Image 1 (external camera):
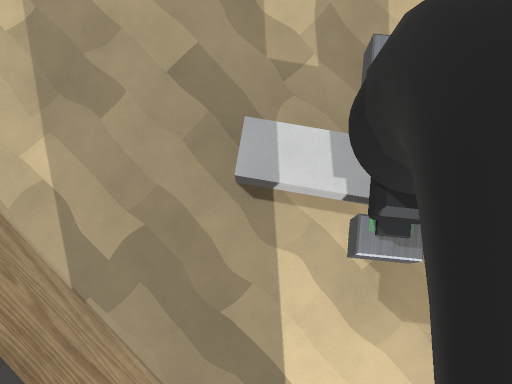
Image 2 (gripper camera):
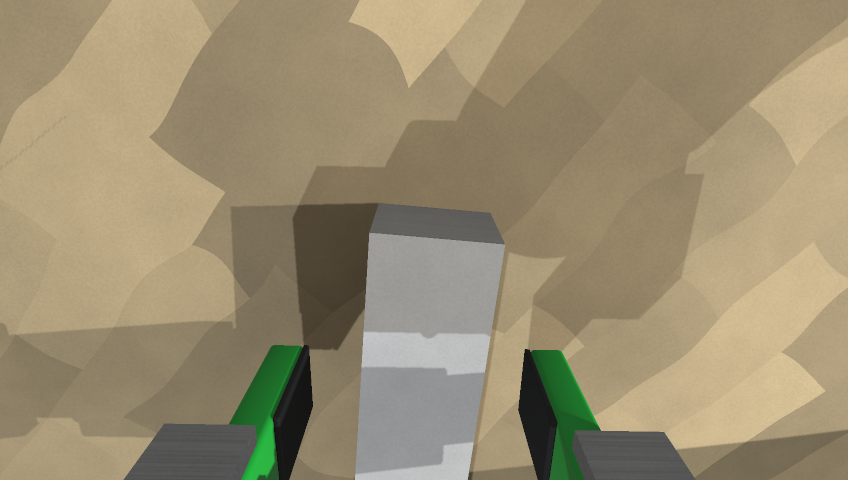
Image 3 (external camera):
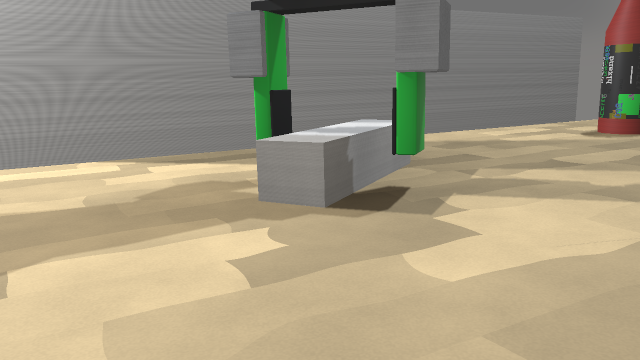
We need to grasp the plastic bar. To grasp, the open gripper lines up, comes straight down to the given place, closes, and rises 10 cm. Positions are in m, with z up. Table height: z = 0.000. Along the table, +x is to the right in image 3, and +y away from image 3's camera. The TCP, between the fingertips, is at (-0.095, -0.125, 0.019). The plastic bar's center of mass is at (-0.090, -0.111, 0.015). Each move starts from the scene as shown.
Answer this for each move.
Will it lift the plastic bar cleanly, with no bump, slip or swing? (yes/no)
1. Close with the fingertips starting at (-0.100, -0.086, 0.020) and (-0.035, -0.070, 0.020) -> no
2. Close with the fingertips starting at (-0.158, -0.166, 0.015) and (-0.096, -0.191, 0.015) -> no
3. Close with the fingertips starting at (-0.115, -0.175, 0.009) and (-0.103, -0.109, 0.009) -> no
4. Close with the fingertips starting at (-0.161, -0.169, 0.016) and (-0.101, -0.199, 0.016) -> no
